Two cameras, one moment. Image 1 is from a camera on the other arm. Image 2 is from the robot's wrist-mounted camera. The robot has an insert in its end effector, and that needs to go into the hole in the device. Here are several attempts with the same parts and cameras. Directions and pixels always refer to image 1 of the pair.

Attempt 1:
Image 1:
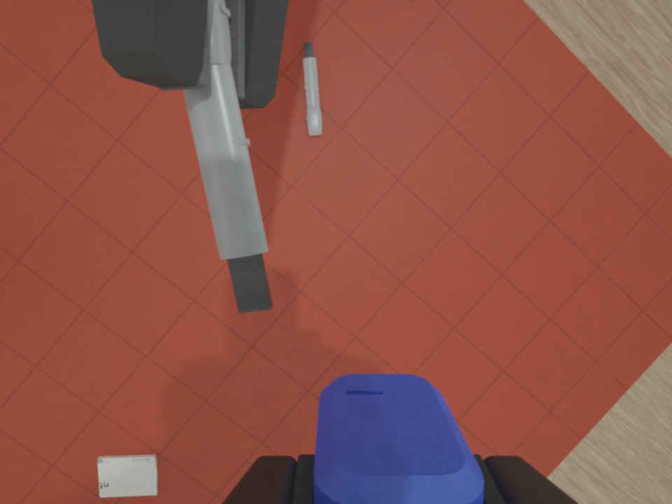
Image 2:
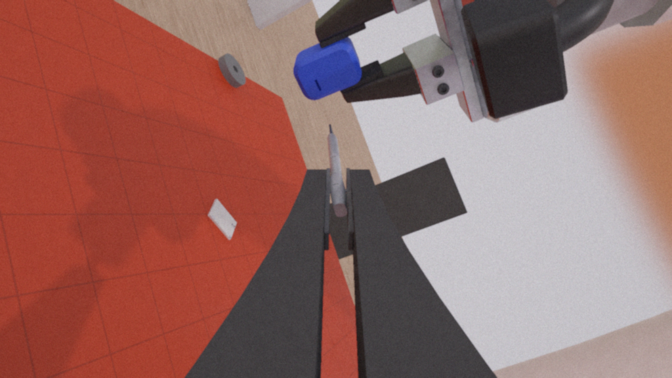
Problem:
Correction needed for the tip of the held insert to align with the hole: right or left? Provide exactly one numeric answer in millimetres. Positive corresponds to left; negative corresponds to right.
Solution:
-15
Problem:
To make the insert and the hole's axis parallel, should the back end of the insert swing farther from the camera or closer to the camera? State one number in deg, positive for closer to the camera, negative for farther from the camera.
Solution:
0.7
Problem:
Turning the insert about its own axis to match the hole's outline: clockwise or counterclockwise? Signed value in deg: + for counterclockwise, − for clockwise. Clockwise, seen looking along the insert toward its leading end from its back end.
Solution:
10.2
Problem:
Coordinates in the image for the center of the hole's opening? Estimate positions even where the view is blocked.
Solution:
(364, 392)
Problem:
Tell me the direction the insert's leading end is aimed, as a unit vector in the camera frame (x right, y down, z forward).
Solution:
[0.17, 0.97, 0.15]

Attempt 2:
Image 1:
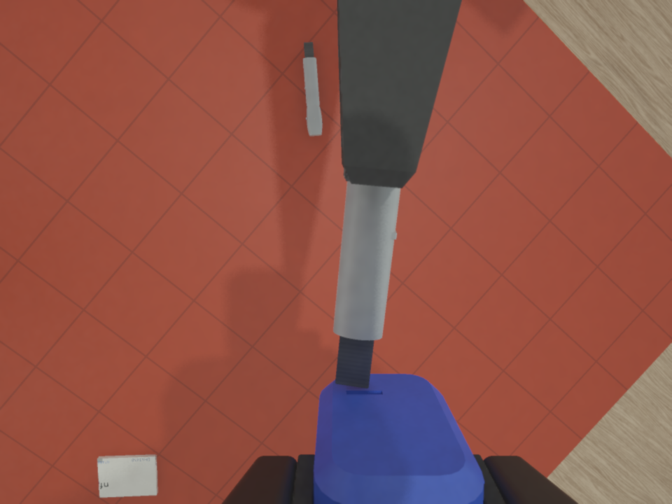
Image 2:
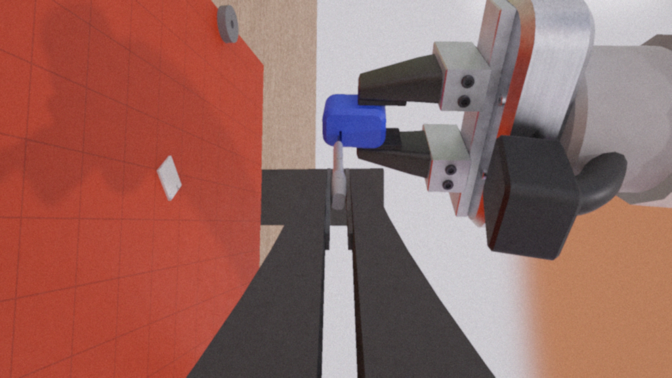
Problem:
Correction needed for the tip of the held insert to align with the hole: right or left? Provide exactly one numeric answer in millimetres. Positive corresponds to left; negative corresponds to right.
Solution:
-2
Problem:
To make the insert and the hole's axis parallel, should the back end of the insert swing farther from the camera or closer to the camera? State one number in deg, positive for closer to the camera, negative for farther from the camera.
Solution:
-3.5
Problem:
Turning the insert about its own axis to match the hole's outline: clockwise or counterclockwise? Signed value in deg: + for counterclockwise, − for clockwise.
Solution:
6.4
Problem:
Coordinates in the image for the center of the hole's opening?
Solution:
(364, 392)
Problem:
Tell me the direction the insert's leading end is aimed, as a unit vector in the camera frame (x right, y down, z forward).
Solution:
[-0.09, 0.97, 0.22]

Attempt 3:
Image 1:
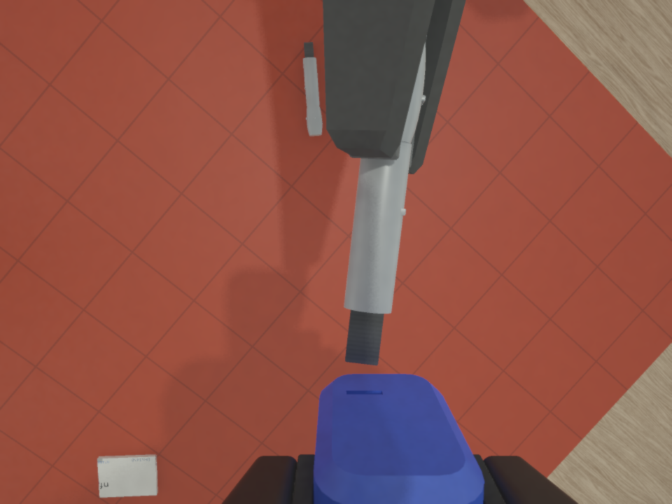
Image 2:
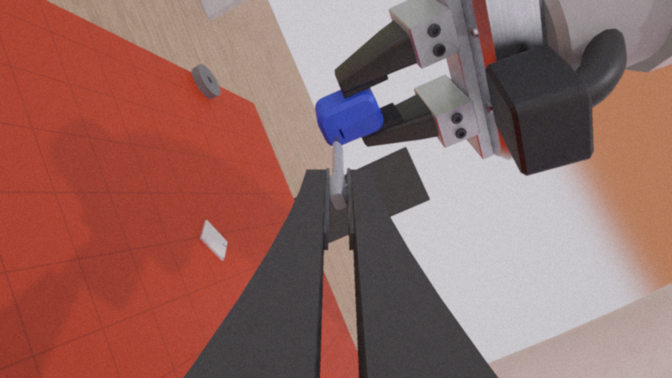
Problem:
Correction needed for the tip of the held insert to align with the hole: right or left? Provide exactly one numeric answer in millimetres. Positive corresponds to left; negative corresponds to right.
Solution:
-1
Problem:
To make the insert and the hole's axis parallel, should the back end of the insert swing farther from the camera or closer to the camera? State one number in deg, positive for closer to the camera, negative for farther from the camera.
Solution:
5.0
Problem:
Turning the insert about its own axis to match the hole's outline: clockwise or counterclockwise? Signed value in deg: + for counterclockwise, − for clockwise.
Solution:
2.4
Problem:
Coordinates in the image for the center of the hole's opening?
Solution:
(364, 392)
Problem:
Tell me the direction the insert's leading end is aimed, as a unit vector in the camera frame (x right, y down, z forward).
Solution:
[-0.11, 0.99, 0.08]

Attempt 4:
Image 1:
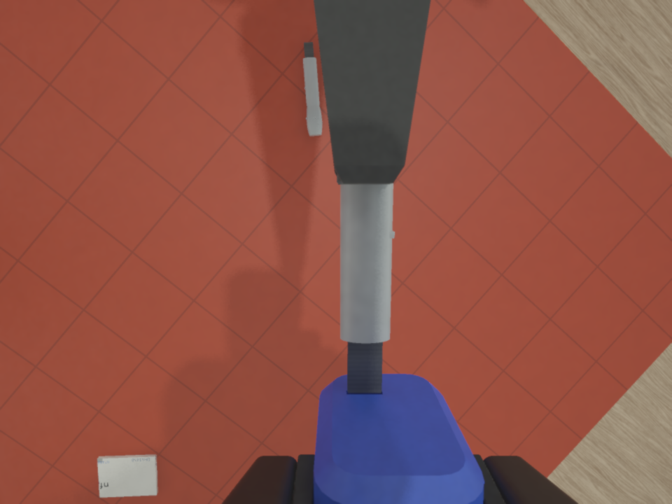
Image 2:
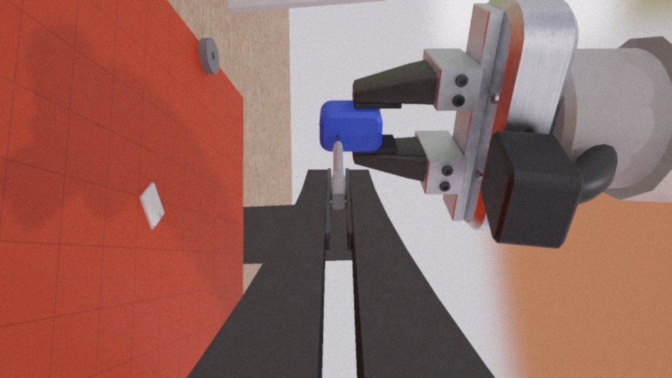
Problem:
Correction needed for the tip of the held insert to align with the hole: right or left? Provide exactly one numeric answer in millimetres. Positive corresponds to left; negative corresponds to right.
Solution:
0
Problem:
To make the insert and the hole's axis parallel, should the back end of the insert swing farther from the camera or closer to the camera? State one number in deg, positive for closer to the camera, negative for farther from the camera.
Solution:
0.0
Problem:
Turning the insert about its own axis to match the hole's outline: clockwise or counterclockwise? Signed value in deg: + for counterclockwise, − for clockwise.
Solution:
0.0
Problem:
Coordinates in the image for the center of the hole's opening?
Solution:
(364, 392)
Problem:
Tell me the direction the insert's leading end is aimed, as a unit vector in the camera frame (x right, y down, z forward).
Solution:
[0.00, 0.99, 0.16]

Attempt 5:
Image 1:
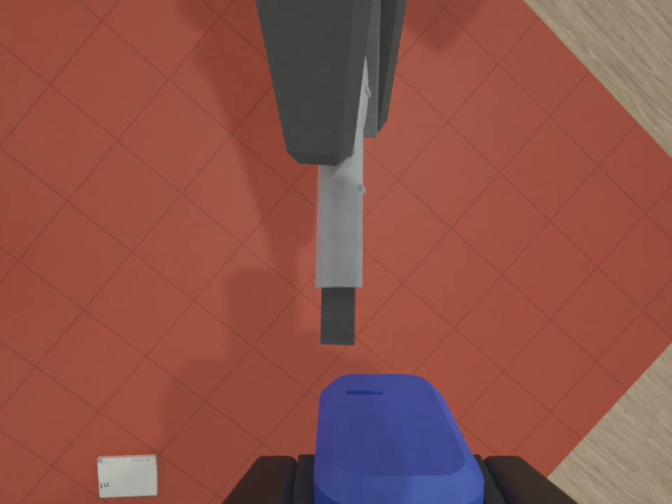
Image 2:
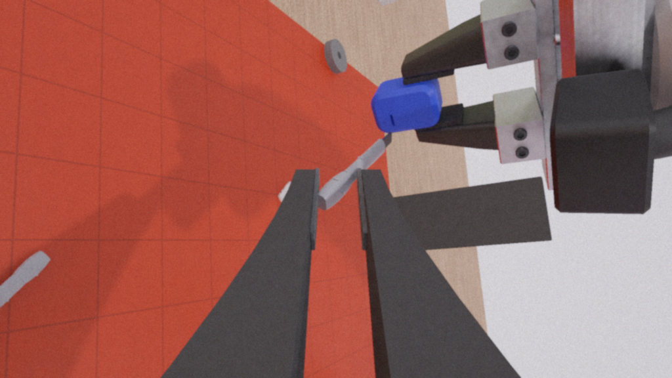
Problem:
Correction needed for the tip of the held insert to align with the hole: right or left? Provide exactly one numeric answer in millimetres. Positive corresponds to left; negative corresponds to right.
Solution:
-4
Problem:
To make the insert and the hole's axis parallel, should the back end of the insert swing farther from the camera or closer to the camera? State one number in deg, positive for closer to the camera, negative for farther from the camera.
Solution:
19.7
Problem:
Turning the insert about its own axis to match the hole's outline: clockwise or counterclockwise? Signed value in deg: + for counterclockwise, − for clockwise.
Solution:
17.1
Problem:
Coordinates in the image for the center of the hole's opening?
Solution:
(364, 392)
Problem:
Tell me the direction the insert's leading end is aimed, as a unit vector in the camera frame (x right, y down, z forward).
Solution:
[-0.02, 0.98, -0.18]

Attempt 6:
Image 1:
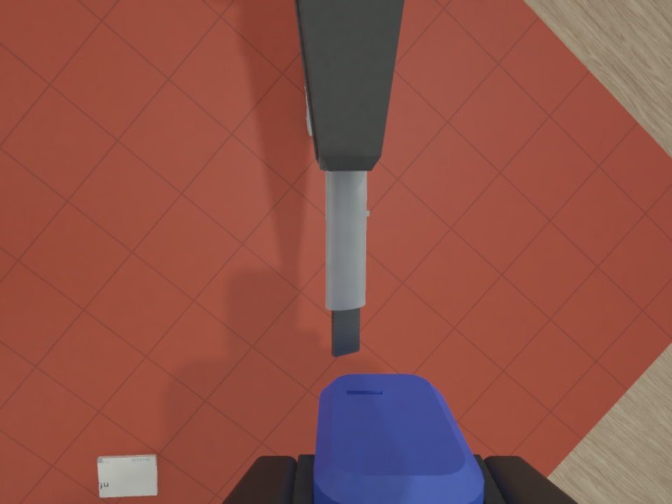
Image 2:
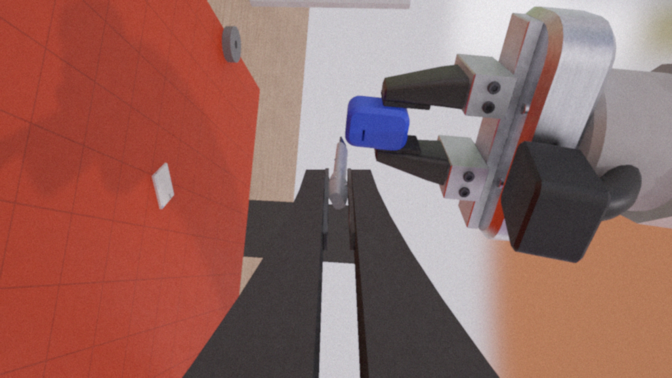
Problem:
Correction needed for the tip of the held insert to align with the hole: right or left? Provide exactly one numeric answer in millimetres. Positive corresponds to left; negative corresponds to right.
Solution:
-3
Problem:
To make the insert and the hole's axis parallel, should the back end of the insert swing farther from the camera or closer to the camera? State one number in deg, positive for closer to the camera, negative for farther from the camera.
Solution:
0.0
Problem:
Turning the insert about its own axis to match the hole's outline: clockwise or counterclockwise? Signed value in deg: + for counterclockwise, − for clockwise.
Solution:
-30.6
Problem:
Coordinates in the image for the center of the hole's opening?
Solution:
(364, 392)
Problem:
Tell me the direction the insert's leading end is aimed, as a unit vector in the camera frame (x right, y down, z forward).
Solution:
[0.00, 0.99, 0.16]
